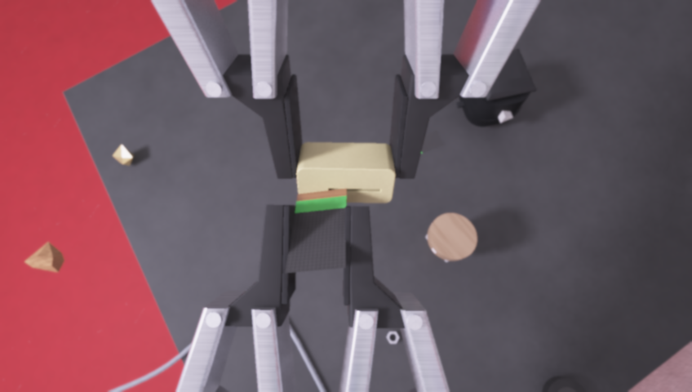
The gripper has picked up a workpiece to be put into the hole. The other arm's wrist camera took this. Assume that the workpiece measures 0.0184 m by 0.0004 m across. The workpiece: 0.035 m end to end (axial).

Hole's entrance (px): x=354, y=190
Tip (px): x=321, y=191
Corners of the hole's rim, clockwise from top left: x=328, y=188, x=380, y=189, x=380, y=192, x=329, y=191
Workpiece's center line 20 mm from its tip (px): x=318, y=232
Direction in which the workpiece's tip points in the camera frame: [0.01, -0.68, 0.74]
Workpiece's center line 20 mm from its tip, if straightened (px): x=318, y=232
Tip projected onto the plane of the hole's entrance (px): x=322, y=191

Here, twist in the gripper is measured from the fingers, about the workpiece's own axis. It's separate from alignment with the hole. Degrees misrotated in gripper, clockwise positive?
-11°

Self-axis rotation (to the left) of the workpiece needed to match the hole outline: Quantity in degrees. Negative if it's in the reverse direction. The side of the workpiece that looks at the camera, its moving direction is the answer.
-11

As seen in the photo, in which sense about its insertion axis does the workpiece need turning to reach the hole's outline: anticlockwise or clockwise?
clockwise

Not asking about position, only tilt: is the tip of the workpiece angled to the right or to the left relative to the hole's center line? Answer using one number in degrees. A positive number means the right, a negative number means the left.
0

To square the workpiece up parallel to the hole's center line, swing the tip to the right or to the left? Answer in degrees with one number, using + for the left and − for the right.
0

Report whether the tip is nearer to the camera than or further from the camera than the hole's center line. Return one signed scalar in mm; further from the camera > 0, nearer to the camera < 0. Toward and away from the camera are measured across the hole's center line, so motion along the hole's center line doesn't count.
1
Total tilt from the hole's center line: 1 degree
